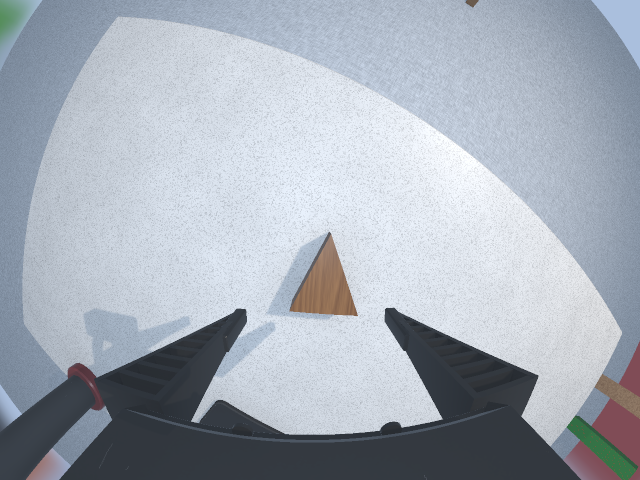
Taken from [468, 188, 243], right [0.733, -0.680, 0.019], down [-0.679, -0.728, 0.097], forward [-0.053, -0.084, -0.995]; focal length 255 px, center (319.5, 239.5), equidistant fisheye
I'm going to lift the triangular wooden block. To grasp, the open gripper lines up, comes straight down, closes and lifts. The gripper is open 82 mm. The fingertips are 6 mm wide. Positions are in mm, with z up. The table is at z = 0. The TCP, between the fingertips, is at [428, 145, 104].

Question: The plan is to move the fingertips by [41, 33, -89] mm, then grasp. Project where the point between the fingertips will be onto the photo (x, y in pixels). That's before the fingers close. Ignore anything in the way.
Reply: [323, 222]

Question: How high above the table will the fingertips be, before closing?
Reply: 15 mm

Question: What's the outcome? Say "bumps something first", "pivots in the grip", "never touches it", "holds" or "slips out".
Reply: never touches it

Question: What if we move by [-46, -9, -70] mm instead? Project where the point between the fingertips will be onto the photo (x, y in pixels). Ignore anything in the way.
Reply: [284, 324]

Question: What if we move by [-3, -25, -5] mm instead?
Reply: [339, 343]

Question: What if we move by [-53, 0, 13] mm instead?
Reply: [251, 377]

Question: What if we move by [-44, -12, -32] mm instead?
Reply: [283, 346]
